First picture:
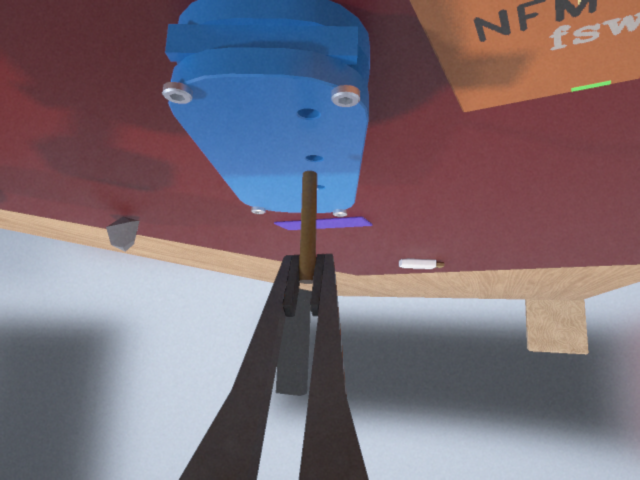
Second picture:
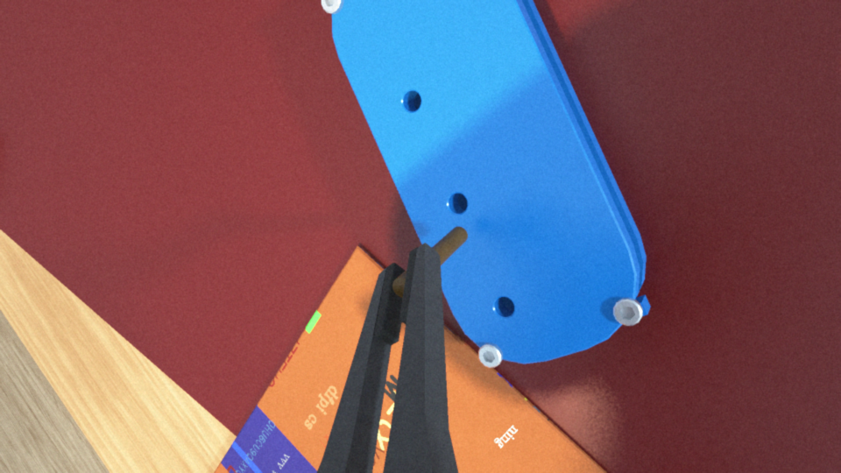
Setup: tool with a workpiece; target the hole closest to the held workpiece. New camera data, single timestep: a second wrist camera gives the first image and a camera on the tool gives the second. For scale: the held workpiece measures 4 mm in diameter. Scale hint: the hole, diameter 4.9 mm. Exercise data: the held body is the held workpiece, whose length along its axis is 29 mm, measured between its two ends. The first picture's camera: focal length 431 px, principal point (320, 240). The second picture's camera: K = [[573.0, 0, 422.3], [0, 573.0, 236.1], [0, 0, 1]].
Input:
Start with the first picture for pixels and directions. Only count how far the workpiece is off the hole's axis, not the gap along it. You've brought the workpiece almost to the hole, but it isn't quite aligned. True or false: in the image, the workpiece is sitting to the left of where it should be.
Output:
True

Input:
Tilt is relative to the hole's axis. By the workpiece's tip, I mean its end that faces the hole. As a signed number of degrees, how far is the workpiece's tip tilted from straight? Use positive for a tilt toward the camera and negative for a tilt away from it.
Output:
-9°

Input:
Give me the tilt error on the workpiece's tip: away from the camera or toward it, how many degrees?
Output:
Away from the camera, 9°

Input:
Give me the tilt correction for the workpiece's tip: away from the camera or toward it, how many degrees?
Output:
Toward the camera, 9°

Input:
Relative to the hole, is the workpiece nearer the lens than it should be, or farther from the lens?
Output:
Nearer
